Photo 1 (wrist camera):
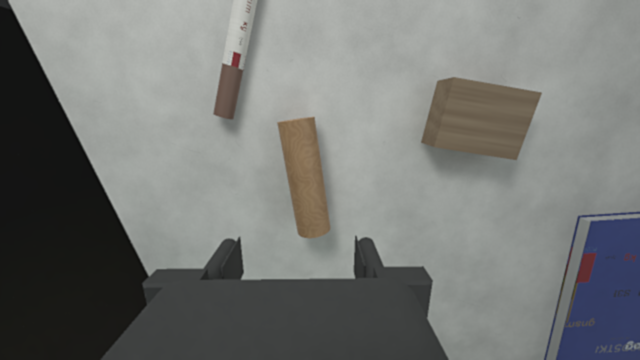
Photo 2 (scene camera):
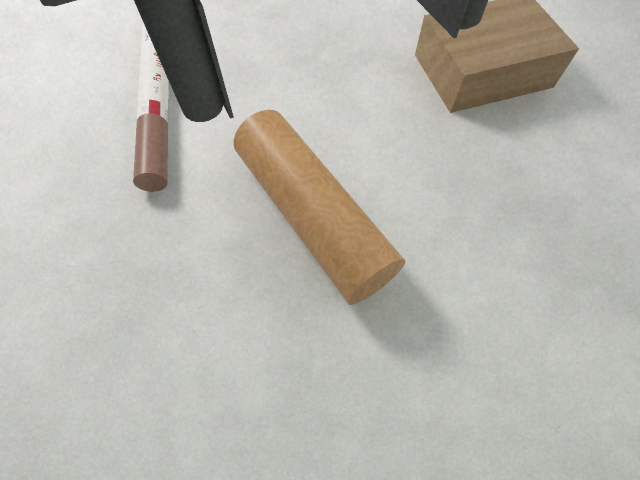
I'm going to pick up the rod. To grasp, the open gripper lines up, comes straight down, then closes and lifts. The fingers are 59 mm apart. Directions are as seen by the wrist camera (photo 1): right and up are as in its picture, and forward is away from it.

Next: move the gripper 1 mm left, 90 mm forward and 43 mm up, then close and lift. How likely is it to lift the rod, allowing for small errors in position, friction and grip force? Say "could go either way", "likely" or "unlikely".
likely
